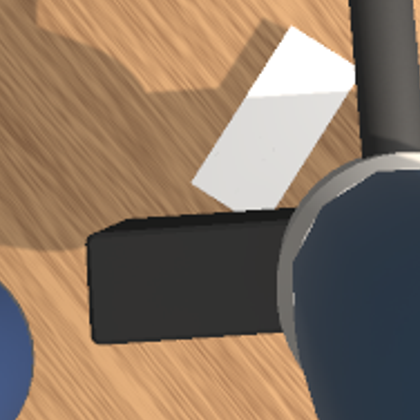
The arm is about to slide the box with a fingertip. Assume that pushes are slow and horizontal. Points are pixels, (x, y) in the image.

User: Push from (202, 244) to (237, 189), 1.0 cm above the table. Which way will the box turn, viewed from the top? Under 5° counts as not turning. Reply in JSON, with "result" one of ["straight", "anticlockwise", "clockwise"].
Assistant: {"result": "straight"}
